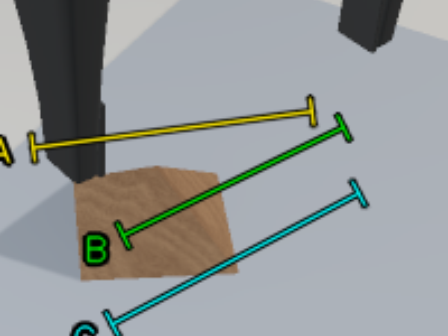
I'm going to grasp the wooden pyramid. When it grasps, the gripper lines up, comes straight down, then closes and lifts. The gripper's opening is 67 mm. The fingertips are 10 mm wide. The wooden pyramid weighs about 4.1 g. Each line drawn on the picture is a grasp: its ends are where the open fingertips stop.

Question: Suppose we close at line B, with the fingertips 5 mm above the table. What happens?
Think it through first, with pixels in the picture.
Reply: Open fingertips: [123, 235] and [343, 127]
Way in: a finger hits the wooden pyramid at [119, 223].
Answer: A finger hits the wooden pyramid on the way in.
